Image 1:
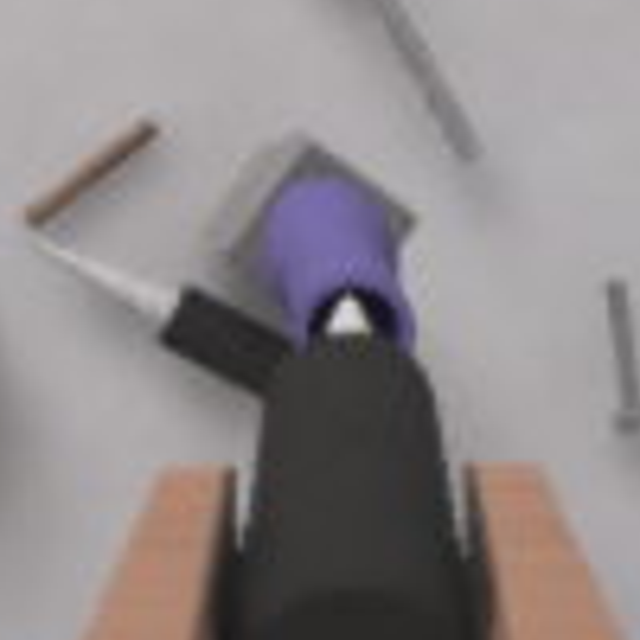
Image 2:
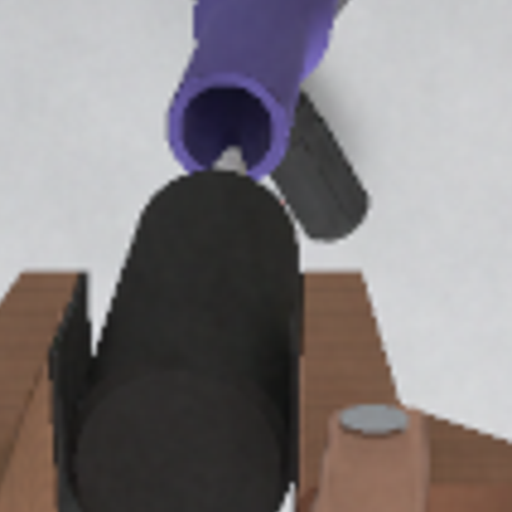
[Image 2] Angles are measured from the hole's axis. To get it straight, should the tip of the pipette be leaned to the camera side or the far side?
Lean it 6° to the camera side.
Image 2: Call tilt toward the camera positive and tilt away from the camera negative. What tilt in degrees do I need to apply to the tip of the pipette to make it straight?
+6°
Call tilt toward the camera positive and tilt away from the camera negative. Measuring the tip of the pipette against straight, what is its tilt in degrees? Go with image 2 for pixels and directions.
-6°
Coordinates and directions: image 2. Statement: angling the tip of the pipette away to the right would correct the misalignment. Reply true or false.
true
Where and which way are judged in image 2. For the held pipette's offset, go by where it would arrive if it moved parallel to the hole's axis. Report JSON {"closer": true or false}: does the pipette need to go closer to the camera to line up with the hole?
{"closer": true}
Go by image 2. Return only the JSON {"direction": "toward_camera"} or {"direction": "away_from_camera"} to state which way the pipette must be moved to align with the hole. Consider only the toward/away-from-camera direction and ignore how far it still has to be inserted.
{"direction": "toward_camera"}
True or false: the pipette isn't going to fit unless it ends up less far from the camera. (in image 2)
True
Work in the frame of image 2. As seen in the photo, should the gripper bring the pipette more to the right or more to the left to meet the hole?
It should bring it more to the left.
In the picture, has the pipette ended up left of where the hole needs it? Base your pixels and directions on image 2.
No
